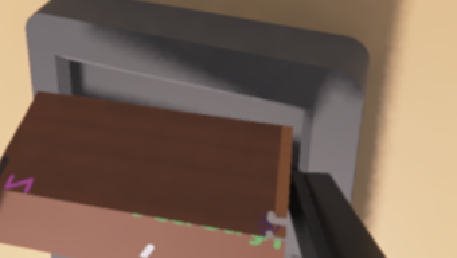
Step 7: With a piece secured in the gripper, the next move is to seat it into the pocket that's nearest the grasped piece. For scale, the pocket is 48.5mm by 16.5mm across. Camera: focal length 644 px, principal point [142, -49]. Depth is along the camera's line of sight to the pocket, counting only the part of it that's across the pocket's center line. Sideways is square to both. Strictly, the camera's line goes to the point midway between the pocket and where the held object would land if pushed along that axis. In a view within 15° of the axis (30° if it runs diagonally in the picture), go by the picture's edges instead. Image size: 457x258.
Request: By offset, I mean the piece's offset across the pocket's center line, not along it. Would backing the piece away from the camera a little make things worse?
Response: No
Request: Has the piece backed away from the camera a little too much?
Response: No
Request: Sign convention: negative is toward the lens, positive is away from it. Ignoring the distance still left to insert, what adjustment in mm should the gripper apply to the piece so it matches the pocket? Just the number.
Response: 5
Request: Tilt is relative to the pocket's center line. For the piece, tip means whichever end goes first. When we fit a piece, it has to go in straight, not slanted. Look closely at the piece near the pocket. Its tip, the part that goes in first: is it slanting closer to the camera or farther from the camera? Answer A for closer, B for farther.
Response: A
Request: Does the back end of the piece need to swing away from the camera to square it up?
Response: No
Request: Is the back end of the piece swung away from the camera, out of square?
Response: Yes
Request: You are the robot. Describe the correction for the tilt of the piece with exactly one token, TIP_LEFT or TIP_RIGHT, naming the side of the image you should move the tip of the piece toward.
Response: TIP_RIGHT
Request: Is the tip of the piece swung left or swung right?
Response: It's swung left.
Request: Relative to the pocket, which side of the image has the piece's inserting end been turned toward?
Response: Left
